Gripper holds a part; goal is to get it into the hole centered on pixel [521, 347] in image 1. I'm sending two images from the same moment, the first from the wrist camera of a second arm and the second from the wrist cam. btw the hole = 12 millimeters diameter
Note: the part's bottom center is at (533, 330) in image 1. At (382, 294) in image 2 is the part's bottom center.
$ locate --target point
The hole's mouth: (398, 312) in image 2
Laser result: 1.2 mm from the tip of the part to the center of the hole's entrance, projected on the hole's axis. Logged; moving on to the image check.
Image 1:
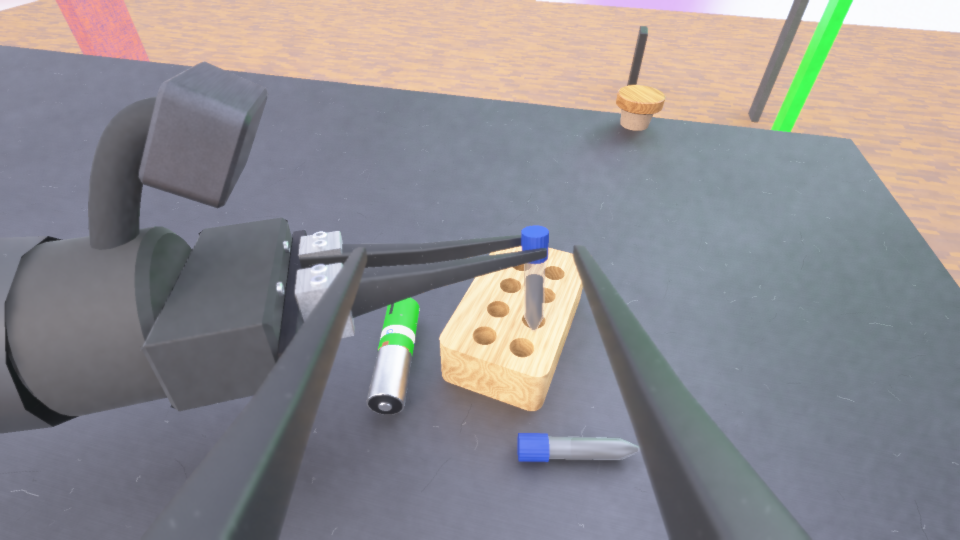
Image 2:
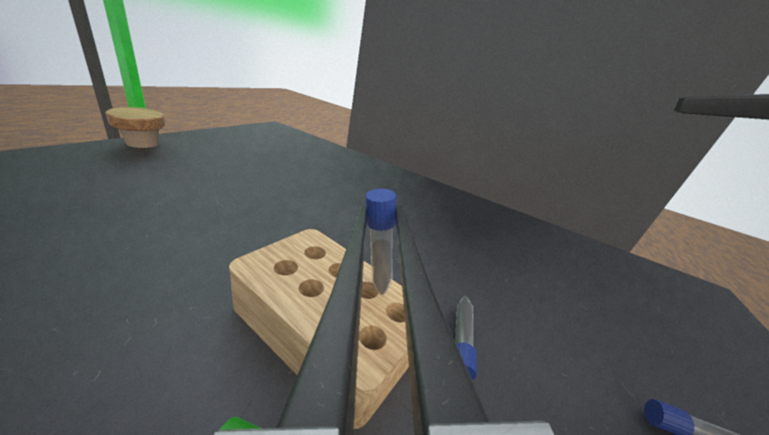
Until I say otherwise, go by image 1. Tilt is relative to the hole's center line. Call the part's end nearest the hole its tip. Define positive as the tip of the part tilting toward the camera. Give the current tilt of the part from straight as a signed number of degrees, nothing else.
10

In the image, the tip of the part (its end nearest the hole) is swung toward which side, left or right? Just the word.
right

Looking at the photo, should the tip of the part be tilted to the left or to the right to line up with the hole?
To the left.

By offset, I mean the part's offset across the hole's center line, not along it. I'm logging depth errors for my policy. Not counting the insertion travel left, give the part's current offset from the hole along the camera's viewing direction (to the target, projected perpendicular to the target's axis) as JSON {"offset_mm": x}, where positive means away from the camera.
{"offset_mm": 10.9}

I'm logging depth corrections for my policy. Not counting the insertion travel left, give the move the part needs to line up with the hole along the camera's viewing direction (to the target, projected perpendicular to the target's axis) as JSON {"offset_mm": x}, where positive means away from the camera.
{"offset_mm": -10.9}

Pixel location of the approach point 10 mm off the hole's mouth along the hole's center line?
(523, 333)

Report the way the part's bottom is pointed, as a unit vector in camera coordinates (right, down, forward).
[0.05, 0.86, 0.52]

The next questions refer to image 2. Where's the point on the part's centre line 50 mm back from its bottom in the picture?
(381, 205)

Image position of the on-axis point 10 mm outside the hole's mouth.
(402, 297)

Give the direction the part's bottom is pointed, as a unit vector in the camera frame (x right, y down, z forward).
[0.00, 0.86, 0.51]

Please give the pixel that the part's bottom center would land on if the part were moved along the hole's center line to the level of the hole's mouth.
(381, 296)

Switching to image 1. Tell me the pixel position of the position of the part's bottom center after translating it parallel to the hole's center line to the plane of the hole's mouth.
(533, 331)

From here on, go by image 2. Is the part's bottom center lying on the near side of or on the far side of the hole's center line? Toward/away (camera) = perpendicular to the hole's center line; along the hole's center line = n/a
far side

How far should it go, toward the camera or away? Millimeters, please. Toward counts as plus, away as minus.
+6.8 mm
